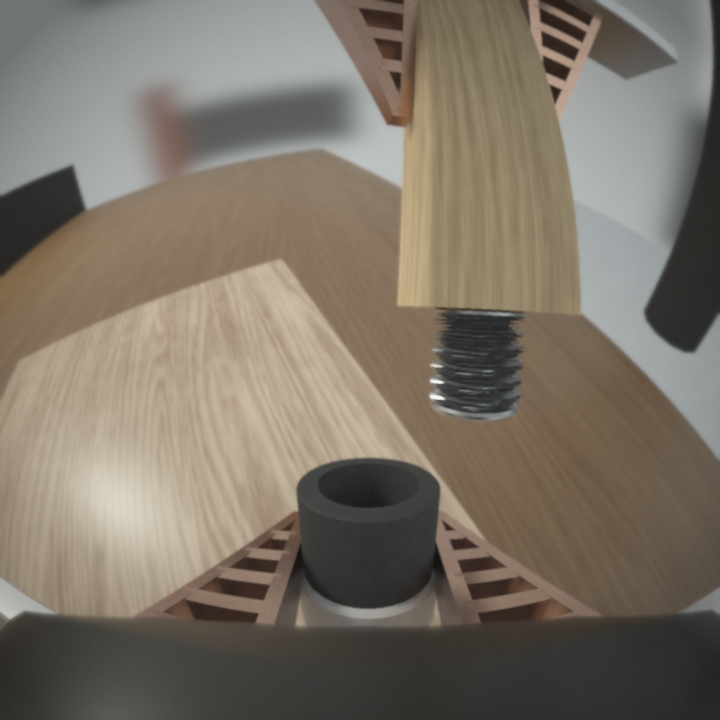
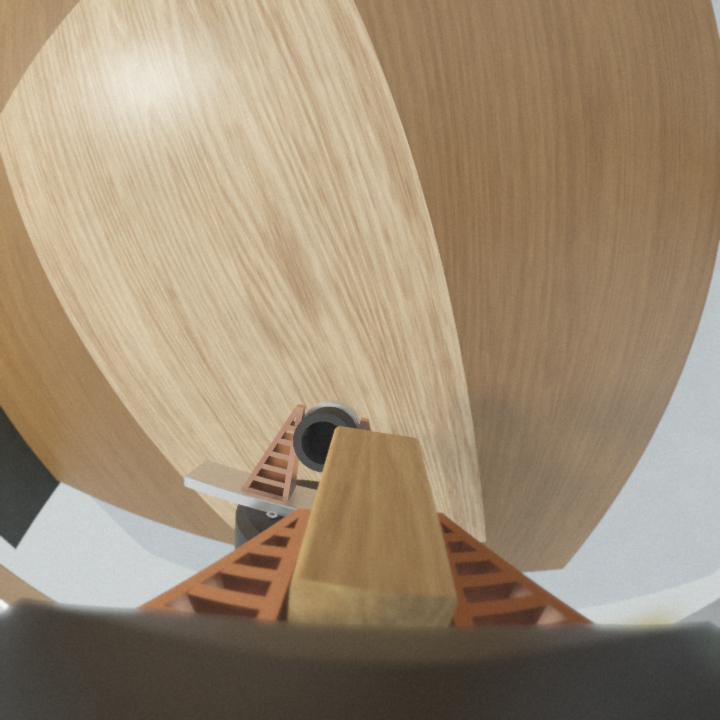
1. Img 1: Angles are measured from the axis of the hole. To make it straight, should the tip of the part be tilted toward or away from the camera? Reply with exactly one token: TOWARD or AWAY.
TOWARD
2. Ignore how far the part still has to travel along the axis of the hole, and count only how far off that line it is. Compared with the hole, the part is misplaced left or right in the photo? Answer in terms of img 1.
Right
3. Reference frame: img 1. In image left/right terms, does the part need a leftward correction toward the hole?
Yes
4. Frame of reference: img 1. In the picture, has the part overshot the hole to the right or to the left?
It has overshot to the right.
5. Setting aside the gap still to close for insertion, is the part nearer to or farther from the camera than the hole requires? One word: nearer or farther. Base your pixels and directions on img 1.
farther
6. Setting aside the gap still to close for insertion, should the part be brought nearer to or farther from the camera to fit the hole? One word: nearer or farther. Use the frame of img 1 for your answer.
nearer
